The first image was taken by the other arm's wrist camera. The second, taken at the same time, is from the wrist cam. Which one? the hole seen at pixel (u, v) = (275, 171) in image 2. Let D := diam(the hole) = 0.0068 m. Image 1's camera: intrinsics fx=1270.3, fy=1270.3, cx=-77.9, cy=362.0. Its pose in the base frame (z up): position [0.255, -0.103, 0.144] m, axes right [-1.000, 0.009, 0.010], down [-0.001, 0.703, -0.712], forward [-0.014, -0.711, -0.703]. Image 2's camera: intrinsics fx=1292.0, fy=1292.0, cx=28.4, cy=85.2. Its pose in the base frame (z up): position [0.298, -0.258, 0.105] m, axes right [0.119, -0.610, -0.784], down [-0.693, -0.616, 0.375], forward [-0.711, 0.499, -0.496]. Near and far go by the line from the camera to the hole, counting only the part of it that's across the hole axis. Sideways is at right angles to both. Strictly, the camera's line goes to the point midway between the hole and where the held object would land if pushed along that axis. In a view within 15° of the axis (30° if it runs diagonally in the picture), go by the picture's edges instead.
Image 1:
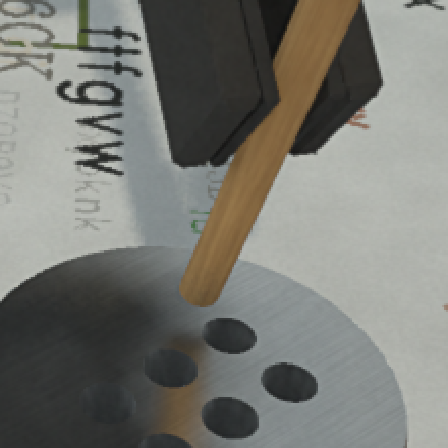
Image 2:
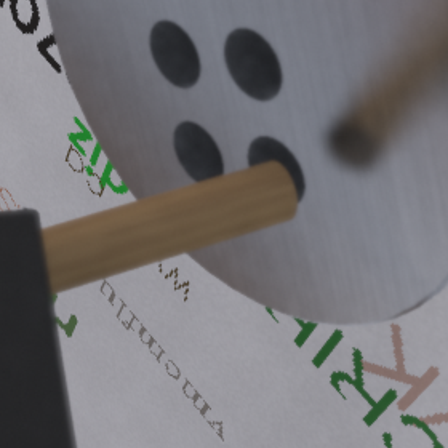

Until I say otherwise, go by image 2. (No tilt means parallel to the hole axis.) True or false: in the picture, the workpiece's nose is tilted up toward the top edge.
False

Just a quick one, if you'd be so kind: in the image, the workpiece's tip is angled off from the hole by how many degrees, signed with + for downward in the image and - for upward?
+12°

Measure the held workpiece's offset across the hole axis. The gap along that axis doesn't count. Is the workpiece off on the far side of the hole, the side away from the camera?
No

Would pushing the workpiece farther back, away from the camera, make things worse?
No

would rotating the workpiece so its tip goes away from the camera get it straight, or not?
yes

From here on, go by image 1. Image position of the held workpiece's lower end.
(199, 290)

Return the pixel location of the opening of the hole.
(229, 335)

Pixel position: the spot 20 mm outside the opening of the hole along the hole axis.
(260, 209)

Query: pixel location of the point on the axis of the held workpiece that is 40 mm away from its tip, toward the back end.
(300, 65)

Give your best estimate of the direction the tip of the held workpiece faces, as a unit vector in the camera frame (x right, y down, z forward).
[-0.06, 0.50, 0.86]

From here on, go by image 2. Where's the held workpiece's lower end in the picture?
(280, 190)

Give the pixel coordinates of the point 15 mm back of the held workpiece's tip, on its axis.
(118, 240)

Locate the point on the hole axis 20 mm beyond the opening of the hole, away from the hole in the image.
(104, 272)

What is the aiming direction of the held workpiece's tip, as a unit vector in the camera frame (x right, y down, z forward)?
[0.92, -0.24, 0.31]

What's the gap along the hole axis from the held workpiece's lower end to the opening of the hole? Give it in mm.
4.5 mm

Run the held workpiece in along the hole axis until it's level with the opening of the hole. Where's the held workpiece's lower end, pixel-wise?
(316, 168)

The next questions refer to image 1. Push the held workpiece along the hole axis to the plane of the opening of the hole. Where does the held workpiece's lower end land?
(193, 316)

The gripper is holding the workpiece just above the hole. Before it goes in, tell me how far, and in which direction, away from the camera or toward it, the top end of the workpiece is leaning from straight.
13 degrees, toward the camera
